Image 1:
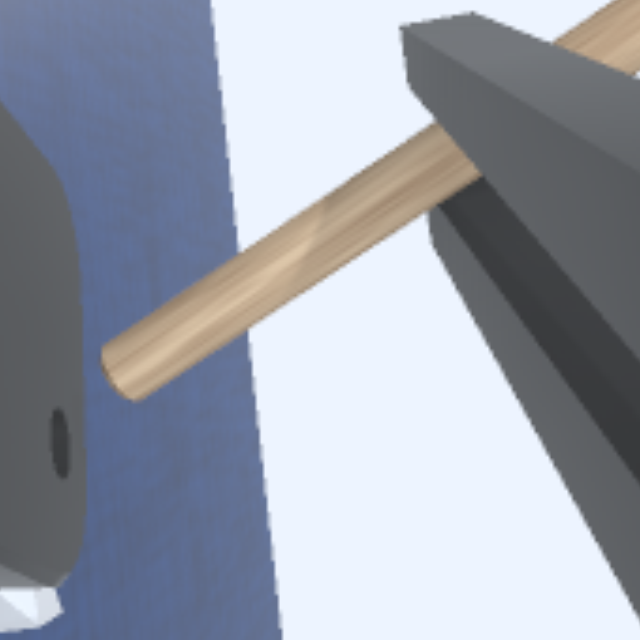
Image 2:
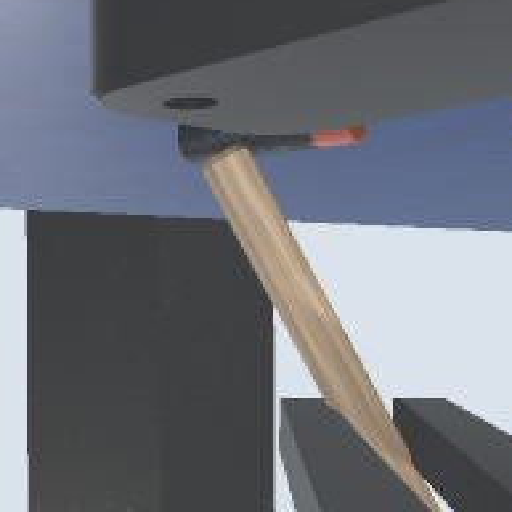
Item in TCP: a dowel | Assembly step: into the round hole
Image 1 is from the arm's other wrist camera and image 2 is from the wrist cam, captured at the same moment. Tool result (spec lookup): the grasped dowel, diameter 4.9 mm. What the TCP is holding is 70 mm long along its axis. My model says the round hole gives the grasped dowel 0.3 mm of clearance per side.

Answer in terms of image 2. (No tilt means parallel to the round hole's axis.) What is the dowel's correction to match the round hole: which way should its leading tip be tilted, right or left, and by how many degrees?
Right, 28 degrees

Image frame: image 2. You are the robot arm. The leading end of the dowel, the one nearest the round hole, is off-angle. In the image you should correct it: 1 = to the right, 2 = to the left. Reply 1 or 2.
1

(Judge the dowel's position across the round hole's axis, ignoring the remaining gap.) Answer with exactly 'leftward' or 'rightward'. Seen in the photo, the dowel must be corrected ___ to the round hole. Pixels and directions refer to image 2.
leftward

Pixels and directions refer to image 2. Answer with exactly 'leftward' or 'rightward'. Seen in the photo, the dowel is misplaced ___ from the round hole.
rightward

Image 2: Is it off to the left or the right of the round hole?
right

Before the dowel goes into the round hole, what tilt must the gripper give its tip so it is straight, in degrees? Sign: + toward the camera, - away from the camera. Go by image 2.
-7°

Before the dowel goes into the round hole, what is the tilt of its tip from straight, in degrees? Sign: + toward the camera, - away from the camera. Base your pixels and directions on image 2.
+7°

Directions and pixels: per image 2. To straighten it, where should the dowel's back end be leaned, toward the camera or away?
It should be leaned toward the camera.

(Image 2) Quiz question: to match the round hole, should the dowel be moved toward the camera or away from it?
Toward it

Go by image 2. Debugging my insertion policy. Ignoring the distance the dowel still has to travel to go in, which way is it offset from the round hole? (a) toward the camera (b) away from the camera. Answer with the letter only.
b

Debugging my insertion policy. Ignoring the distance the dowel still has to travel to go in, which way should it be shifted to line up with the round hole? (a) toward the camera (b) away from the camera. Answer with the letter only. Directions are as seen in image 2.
a
